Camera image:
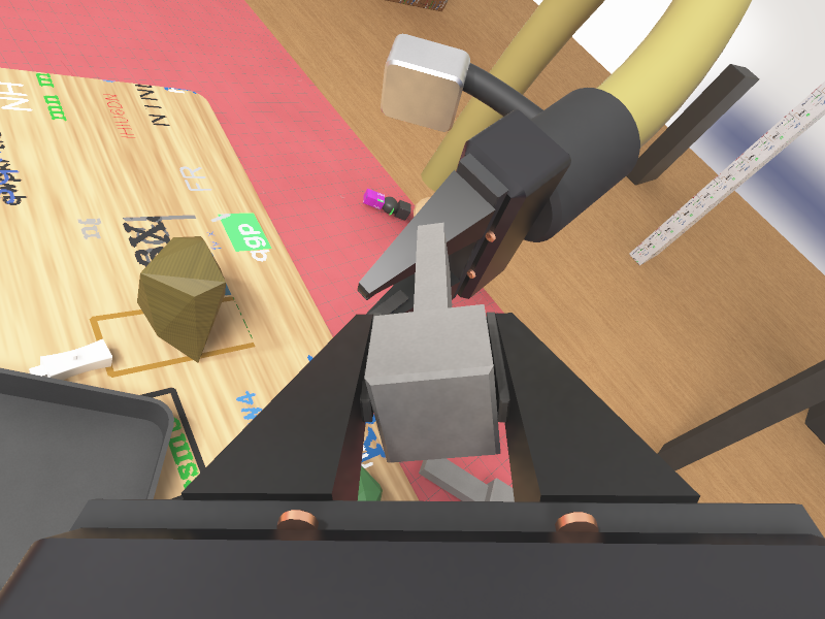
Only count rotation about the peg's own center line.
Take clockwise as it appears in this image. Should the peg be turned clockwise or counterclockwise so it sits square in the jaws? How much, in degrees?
7 degrees clockwise

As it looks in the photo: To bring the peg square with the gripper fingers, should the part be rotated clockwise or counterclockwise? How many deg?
7 degrees clockwise

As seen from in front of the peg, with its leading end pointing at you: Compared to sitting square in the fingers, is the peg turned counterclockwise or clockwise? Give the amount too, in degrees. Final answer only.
7 degrees clockwise

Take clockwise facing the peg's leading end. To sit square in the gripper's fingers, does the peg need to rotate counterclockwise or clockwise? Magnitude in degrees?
7 degrees counterclockwise
